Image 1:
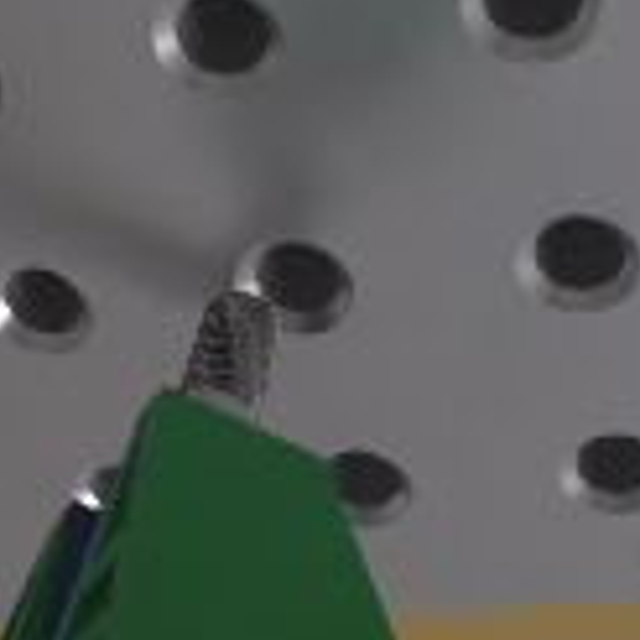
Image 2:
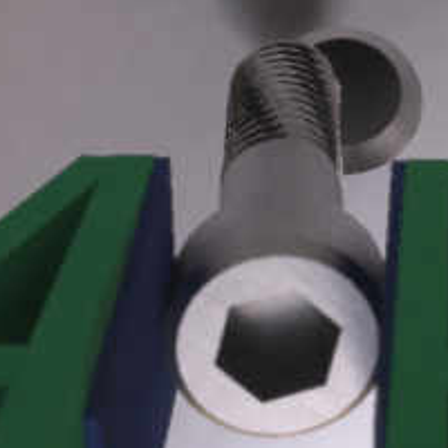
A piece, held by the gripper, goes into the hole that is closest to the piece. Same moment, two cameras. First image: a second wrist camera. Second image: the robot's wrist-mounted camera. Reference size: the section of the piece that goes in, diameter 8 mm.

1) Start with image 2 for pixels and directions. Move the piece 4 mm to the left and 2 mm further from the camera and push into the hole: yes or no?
No. That move goes the wrong way. Tilt the piece's tail end 5° to the left, pivoting on its leading end. Move the piece 4 mm to the right and 2 mm further from the camera. Then slide it straight in.
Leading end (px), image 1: (242, 322)
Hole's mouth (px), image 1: (294, 288)
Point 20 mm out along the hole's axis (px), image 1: (253, 426)
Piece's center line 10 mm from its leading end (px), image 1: (224, 383)
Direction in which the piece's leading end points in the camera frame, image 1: [0.07, -0.59, 0.80]
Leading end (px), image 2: (283, 87)
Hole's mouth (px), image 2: (341, 101)
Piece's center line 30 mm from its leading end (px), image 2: (278, 318)
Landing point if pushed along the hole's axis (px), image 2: (289, 65)
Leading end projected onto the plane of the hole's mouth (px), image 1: (250, 297)
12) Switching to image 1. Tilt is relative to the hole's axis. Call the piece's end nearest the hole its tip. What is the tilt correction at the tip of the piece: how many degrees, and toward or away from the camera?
5° toward the camera
